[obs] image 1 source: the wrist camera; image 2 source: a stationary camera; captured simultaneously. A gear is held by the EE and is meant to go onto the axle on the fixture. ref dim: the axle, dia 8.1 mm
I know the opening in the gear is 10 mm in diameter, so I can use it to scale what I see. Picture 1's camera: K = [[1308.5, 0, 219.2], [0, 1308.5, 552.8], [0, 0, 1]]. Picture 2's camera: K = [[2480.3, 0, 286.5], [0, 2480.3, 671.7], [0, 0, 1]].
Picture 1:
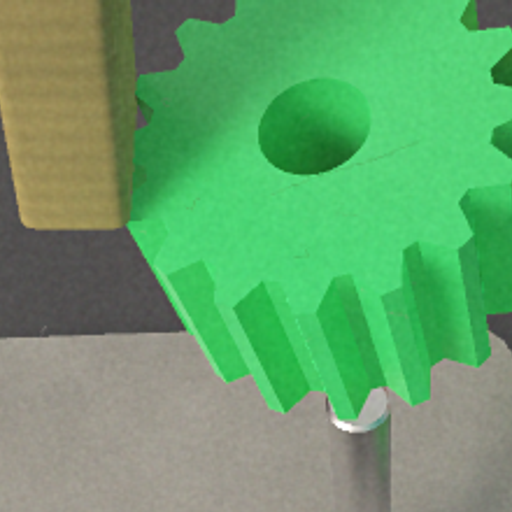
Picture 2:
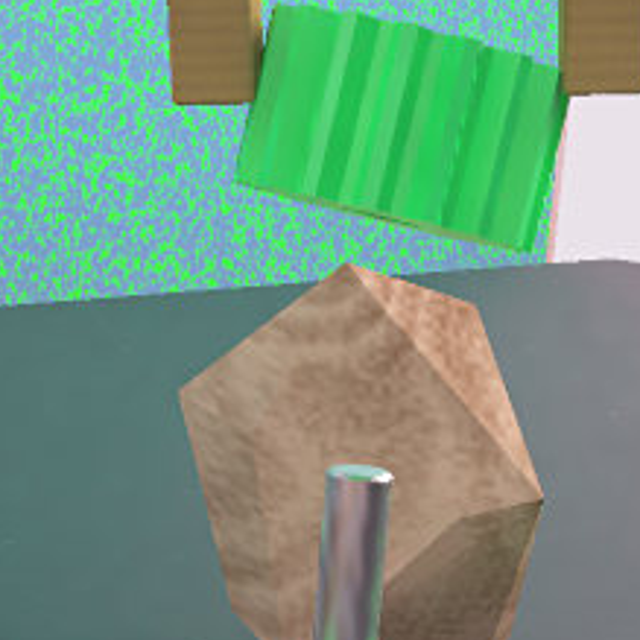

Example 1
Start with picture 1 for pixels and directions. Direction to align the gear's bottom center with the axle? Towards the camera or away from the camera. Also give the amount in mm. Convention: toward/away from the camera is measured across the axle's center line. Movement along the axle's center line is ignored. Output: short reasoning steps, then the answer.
Picture 1: bottom at (353, 254), axle at (358, 401)
Picture 2: bottom at (381, 217), axle at (360, 470)
Let g be the gap along the axis, d the offset away from picture 1's camera, and s the offset to the right in picture 1
s ≈ 0.1 mm
In picture 1 it looks 14.7 mm out along the axis: 0.55 g + 0.84 d = 14.7
In picture 2 it looks 30.1 mm out along the axis: 0.98 g - 0.18 d + 0.01 s = 30.1
Solving: g = 30.3 mm, d = -2.3 mm
Answer: Away, 2.3 mm
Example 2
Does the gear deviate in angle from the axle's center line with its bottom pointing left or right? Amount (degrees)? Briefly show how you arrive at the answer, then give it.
Bottom at (353, 254)
20 mm back along its center line: (315, 130)
If it were straight, that would be at (348, 105)
The difference has a component of 33.9 px left
At about 11.55 px/mm, that's 33.9 / 11.55 = 2.9 mm
Its back end leans asin(2.9 / 20) = 8° that way, so its bottom points right
Answer: Right, 8°
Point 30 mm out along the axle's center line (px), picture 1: (352, 238)
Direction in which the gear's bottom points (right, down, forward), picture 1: [0.26, 0.33, 0.91]
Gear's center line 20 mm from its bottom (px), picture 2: (422, 49)
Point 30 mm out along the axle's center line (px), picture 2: (381, 220)
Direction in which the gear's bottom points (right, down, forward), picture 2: [-0.23, 0.96, 0.15]
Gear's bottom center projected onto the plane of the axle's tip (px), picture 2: (360, 467)
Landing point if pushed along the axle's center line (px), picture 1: (359, 417)
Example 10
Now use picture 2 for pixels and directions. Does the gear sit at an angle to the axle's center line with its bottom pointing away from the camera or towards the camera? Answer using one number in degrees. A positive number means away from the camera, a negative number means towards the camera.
-7
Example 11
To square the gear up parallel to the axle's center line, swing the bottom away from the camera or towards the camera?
Away
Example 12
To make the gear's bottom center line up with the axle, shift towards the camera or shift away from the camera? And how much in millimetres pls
Towards, 2.2 mm
